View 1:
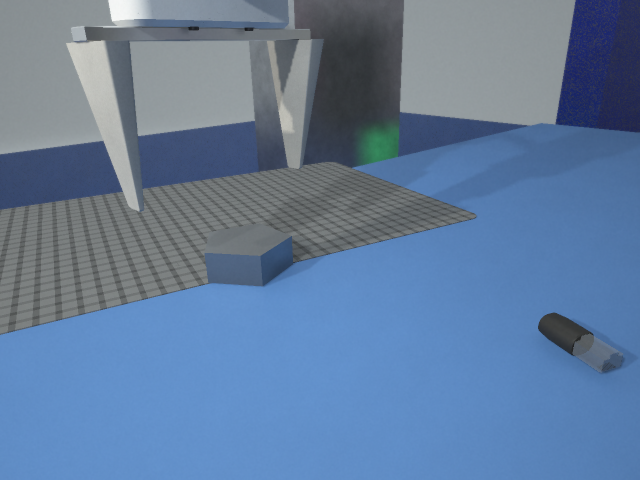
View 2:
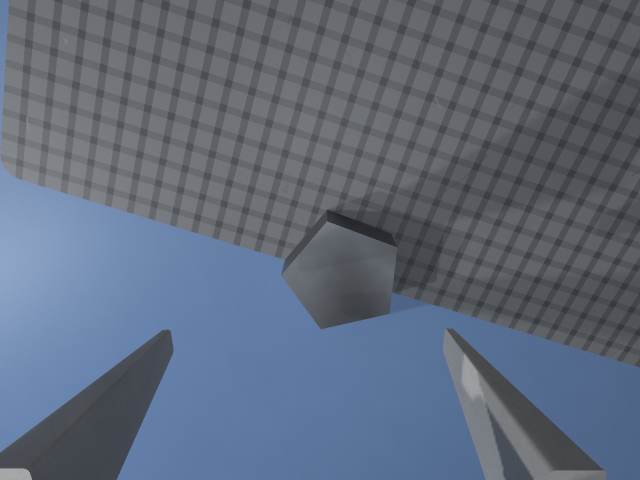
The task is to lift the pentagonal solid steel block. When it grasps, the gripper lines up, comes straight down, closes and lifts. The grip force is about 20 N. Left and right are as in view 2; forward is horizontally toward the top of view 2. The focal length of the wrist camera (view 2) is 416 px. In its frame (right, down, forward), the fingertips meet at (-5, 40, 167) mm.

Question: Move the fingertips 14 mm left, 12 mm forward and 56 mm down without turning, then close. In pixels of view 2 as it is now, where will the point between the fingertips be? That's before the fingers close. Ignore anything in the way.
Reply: (285, 259)

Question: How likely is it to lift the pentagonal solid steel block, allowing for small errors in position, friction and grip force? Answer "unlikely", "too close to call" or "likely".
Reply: too close to call
